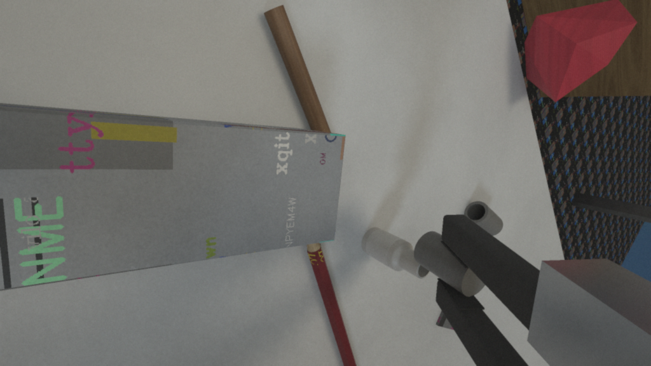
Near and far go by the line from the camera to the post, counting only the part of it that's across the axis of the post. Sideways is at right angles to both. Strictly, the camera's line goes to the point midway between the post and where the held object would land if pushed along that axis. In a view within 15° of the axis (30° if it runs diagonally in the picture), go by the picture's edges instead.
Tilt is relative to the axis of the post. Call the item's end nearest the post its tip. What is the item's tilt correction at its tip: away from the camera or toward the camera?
The tip needs 3° toward the camera.
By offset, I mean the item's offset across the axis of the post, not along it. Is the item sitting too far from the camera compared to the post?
No
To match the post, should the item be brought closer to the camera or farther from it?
Farther
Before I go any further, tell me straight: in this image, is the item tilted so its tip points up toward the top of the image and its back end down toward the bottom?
Yes
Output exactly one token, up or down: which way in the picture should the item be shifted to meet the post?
down
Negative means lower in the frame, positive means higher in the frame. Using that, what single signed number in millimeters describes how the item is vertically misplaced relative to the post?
+9.4 mm
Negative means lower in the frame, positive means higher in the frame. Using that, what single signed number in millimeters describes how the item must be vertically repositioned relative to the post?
-9.4 mm
